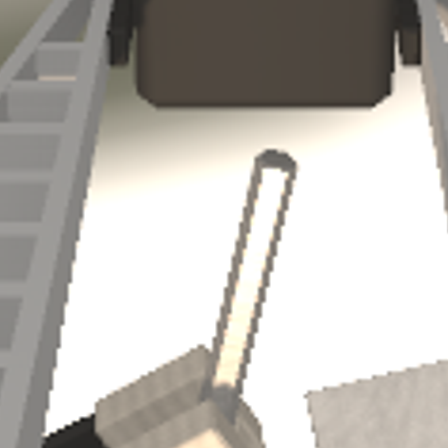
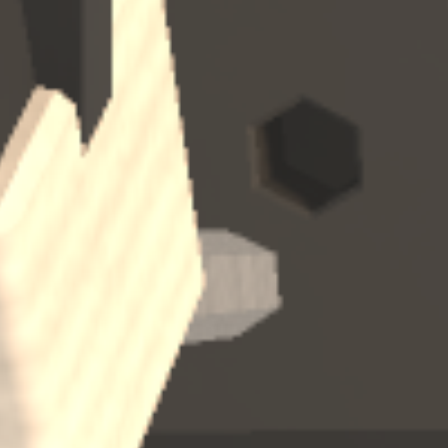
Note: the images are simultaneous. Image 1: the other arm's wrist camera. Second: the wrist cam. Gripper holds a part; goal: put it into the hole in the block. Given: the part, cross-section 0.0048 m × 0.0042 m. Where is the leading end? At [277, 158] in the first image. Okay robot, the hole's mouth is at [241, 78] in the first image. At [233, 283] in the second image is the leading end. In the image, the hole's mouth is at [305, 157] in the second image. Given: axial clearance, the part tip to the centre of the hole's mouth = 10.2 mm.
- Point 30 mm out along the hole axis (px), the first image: [243, 319]
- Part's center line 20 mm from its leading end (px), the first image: [241, 308]
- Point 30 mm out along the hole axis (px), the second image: [132, 301]
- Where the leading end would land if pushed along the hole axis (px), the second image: [285, 236]
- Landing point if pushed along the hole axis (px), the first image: [278, 73]

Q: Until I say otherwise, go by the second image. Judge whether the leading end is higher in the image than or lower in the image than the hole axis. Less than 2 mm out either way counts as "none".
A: Lower

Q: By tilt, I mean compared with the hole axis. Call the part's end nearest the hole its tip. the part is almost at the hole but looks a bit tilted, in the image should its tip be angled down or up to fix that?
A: its tip should be angled up.
